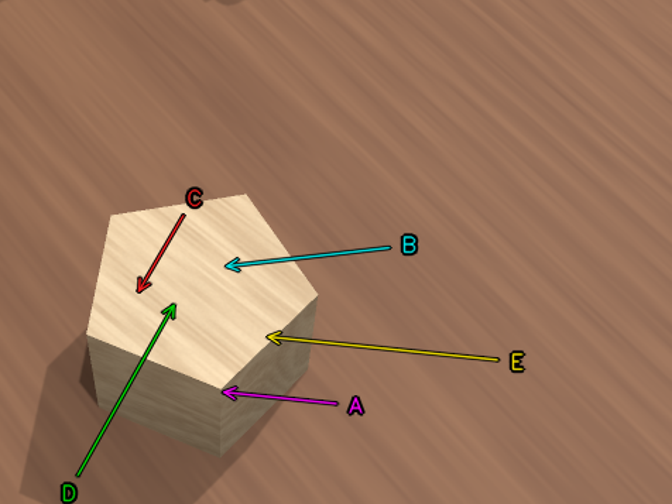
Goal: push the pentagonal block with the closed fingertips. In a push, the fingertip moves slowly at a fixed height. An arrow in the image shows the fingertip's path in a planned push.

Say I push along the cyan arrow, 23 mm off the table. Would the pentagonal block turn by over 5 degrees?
Yes
